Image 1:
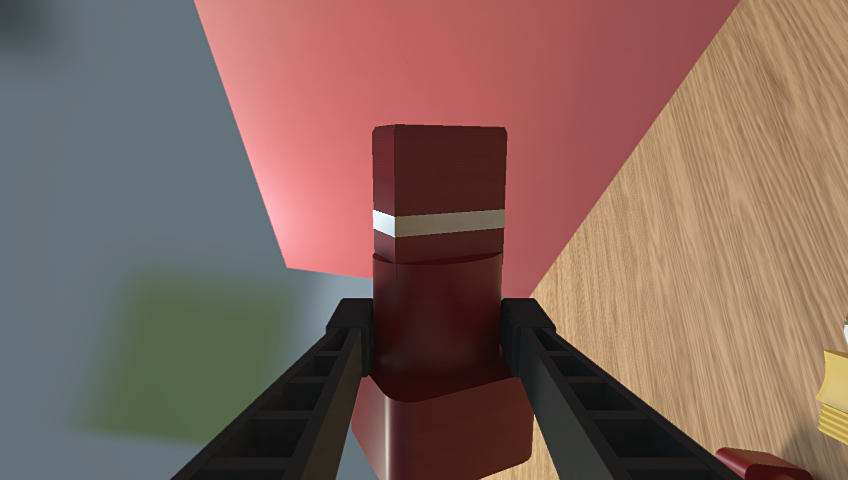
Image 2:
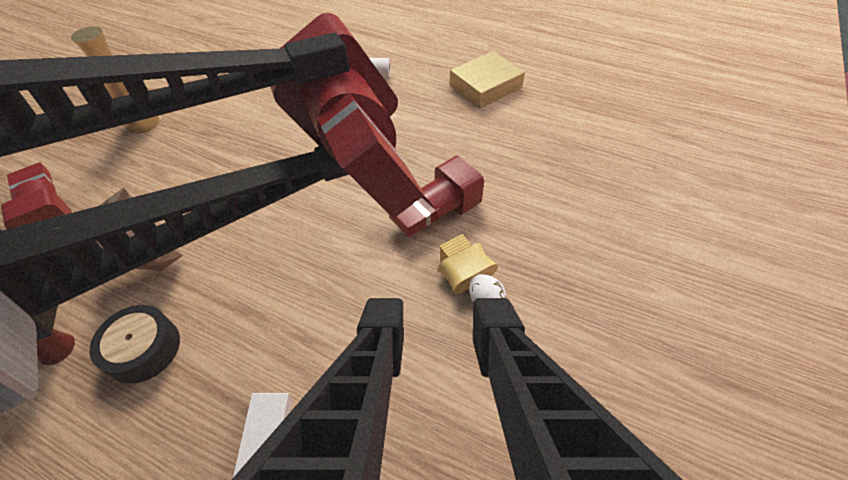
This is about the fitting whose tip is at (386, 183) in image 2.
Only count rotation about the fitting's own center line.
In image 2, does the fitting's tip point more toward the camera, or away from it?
Toward
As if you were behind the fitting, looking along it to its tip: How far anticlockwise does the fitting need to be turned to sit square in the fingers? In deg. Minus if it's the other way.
26.3
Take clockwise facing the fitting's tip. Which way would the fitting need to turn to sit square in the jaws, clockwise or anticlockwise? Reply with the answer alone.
Clockwise
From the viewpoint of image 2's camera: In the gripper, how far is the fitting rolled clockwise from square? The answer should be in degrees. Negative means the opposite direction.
-26.3
